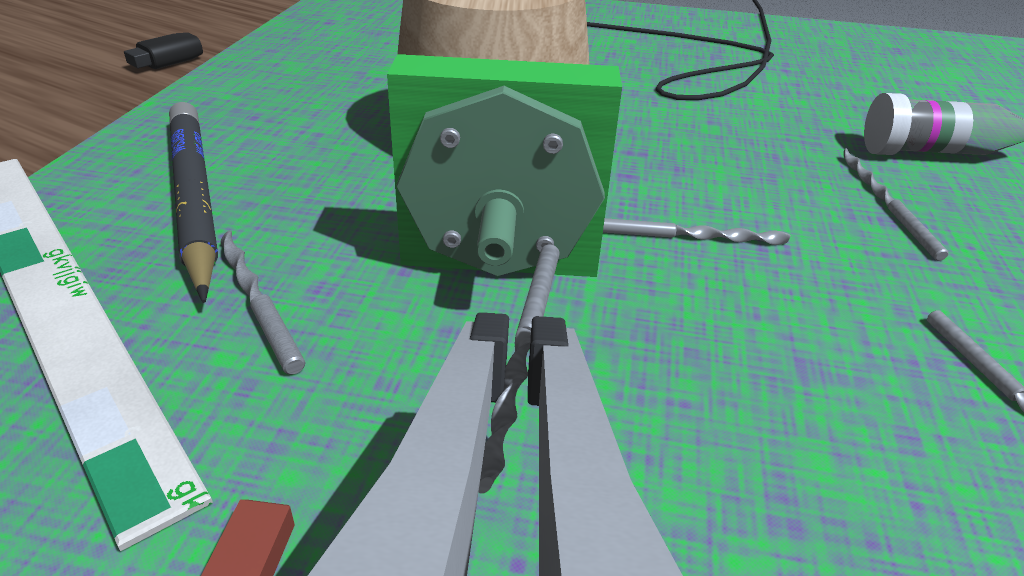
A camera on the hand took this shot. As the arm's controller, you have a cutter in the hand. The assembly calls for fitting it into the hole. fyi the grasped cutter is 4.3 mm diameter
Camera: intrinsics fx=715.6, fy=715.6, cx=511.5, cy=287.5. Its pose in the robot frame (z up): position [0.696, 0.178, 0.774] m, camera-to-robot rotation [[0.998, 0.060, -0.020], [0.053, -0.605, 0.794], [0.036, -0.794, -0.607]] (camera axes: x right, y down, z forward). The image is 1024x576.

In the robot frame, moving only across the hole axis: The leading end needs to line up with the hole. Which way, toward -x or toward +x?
-x

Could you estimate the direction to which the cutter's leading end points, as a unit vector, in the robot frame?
[0.14, 0.99, -0.05]

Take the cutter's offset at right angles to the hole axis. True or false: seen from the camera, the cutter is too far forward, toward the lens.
True

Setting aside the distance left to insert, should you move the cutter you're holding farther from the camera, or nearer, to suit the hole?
Farther

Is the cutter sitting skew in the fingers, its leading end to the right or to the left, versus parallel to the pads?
right

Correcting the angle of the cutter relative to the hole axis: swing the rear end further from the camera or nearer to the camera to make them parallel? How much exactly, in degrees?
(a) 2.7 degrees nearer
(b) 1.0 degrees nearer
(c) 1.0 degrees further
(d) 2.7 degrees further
d

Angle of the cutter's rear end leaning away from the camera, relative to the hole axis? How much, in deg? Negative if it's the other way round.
-2.7

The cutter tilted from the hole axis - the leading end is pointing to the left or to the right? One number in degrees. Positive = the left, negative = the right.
-7.9

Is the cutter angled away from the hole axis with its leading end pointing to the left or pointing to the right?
right

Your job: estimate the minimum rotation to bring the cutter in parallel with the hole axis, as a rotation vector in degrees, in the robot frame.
[3, 0, 8]

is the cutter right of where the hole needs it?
yes

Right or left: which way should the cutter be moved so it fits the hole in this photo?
left

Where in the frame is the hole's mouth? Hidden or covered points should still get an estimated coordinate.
(494,251)

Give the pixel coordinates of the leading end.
(550,251)

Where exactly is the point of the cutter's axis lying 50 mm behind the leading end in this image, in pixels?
(508,399)

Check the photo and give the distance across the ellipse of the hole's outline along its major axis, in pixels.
20 px

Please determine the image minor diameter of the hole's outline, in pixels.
16 px

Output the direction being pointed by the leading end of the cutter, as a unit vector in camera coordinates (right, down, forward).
[0.19, -0.55, 0.81]

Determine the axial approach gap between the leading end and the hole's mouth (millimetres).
10.1 mm

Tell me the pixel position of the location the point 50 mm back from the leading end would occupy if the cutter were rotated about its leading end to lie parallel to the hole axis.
(547,414)

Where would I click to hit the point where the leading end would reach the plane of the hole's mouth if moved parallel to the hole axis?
(550,227)
